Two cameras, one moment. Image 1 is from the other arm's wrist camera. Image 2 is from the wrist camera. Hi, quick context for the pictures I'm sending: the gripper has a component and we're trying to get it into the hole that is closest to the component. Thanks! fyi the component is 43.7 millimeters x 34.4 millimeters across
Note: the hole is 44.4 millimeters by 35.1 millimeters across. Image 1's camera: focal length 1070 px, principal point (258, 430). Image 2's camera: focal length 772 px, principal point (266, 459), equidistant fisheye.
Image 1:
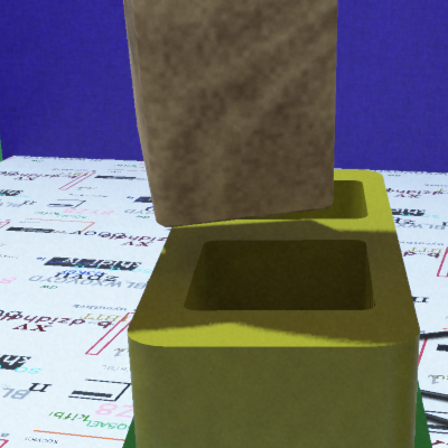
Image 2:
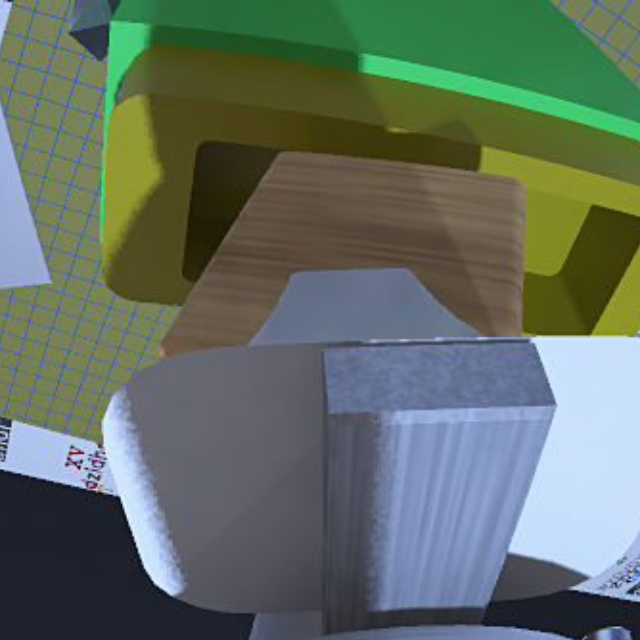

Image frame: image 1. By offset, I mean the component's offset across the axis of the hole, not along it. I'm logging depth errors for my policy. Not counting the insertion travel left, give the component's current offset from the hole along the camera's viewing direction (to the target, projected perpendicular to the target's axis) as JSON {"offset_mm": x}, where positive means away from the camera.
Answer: {"offset_mm": 16.3}
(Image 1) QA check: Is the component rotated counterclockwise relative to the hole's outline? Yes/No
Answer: Yes
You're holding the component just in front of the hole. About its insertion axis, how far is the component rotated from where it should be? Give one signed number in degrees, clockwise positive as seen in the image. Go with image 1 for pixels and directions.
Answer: -12°
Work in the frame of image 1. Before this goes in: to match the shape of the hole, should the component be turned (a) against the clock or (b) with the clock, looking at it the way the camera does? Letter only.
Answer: b
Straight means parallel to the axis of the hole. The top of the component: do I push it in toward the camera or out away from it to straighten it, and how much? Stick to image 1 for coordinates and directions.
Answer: Out away from the camera, 17 degrees
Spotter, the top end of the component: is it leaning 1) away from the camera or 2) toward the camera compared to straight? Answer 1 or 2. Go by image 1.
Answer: 2
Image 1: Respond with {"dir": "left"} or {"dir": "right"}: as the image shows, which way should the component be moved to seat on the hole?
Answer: {"dir": "right"}
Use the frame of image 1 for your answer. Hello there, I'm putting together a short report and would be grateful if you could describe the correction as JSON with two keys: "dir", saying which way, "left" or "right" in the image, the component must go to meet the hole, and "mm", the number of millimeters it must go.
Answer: {"dir": "right", "mm": 10.0}
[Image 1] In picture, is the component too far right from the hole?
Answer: No
